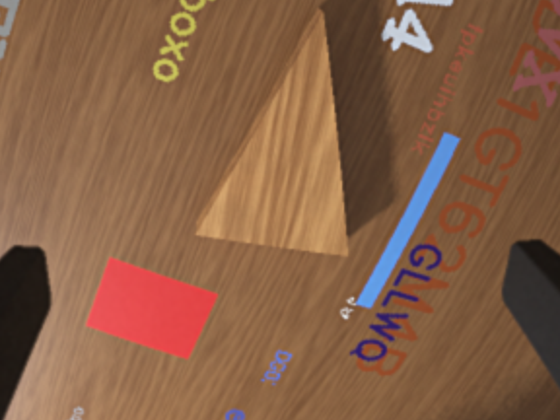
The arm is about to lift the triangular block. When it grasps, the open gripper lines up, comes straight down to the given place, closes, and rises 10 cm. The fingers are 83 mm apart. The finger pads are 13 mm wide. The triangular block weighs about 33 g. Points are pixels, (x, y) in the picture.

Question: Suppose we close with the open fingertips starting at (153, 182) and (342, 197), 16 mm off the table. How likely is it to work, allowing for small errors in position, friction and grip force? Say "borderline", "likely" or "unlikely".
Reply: unlikely
